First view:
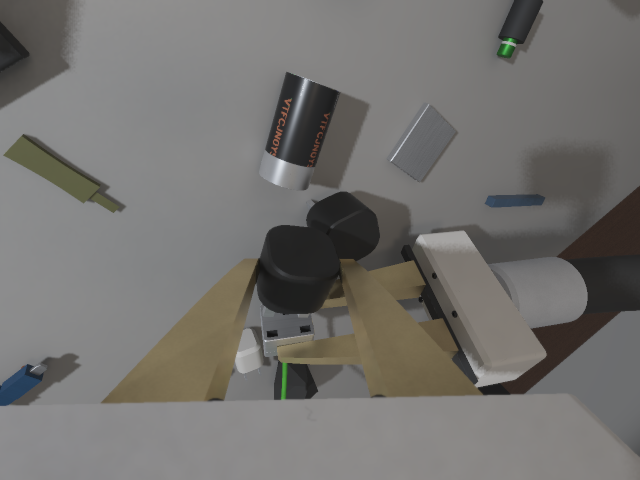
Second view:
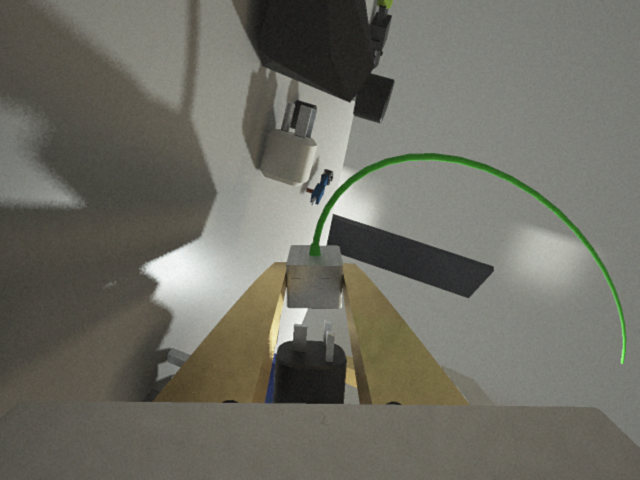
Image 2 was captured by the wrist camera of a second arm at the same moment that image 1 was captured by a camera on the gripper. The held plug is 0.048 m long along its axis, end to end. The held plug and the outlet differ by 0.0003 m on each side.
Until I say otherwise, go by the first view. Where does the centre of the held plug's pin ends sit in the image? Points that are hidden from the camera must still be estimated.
x=283, y=302

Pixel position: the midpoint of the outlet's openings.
x=286, y=318

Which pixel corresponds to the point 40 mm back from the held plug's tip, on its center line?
x=300, y=259

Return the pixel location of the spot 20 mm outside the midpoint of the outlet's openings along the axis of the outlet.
x=287, y=302

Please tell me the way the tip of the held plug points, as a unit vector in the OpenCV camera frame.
[-0.31, 0.71, 0.63]

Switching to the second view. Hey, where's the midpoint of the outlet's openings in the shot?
x=314, y=294

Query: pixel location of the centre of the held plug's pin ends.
x=313, y=325

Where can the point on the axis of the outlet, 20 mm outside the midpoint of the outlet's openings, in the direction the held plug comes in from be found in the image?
x=313, y=326

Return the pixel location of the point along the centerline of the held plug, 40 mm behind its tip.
x=308, y=391

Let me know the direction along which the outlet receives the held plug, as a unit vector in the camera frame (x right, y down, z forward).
[0.02, -0.96, -0.28]

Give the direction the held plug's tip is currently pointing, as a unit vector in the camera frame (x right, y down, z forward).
[0.07, -1.00, -0.06]

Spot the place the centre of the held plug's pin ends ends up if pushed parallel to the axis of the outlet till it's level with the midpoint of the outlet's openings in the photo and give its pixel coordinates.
x=313, y=292

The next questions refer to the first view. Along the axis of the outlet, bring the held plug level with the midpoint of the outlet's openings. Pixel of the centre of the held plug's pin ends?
x=282, y=319

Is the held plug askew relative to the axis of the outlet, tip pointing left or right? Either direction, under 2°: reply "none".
Left

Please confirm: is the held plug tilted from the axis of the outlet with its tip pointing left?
Yes

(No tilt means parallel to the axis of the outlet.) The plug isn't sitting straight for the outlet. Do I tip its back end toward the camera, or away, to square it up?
Toward

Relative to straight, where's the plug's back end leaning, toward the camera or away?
It's leaning away from the camera.

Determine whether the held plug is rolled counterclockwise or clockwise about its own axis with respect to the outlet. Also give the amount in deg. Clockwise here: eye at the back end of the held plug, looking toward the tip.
Clockwise, 1°

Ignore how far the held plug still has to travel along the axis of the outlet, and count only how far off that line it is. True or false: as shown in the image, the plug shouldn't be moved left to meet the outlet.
True
